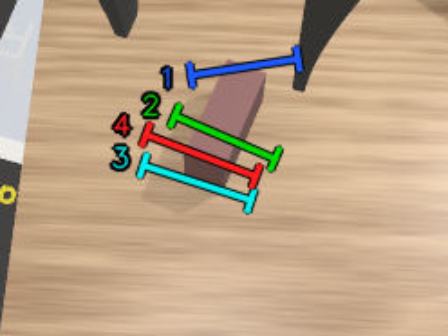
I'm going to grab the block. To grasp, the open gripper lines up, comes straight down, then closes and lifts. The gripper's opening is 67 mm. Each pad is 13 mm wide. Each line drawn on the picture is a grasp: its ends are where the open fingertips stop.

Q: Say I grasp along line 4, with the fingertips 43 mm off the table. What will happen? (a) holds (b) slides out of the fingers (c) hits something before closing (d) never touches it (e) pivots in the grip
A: d
